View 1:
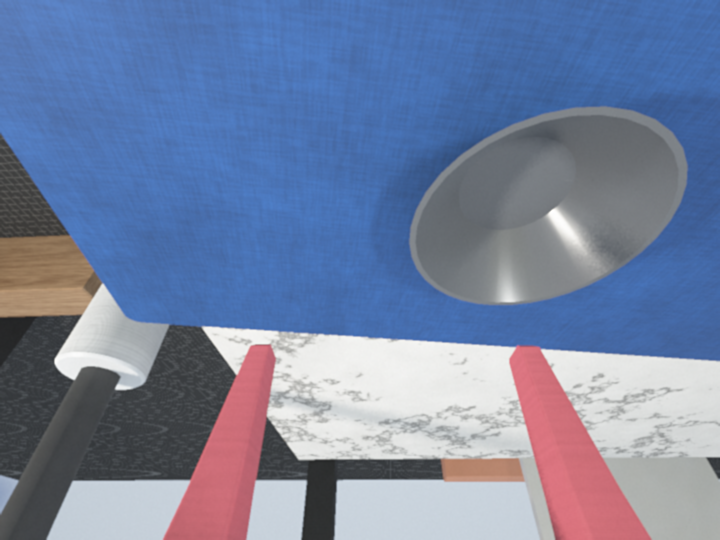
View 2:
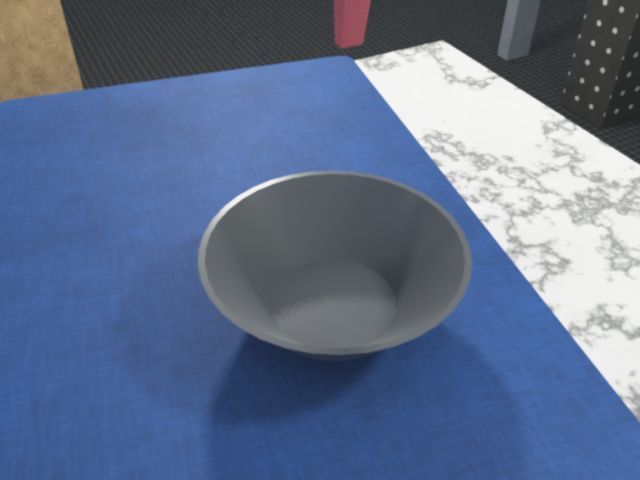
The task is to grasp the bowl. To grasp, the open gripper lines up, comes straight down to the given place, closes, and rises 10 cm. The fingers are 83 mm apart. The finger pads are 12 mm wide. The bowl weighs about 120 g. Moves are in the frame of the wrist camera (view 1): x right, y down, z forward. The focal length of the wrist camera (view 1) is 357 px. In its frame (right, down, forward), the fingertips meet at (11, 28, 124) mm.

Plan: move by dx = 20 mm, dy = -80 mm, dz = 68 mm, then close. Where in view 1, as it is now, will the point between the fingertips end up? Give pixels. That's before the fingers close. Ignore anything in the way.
(417, 174)

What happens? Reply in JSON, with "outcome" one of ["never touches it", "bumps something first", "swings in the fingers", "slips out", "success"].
{"outcome": "swings in the fingers"}
